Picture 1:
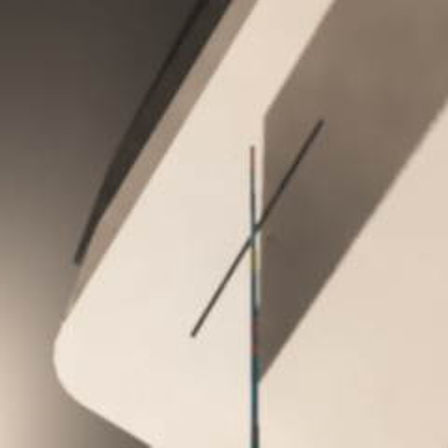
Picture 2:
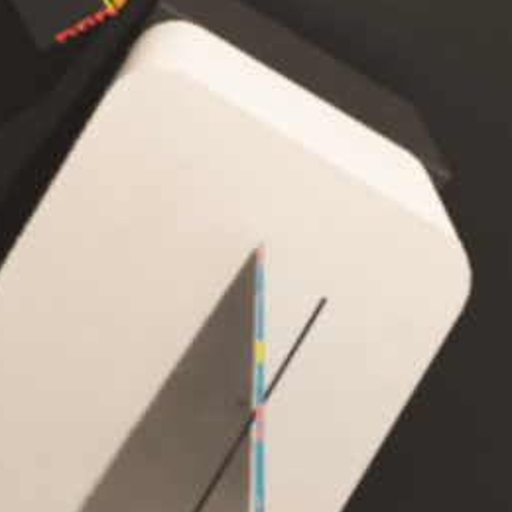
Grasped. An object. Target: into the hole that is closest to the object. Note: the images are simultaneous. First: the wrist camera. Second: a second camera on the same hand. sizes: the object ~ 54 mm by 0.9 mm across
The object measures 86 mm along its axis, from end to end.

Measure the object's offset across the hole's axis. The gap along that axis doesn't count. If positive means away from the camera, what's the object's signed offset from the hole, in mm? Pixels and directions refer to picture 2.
-7.9 mm

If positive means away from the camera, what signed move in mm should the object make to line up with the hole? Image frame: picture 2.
+7.9 mm

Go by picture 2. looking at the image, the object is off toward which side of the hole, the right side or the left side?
the right side

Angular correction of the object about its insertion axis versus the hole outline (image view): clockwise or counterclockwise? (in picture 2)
clockwise

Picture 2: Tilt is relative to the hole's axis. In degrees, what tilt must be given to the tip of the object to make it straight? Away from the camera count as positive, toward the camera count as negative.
-2°
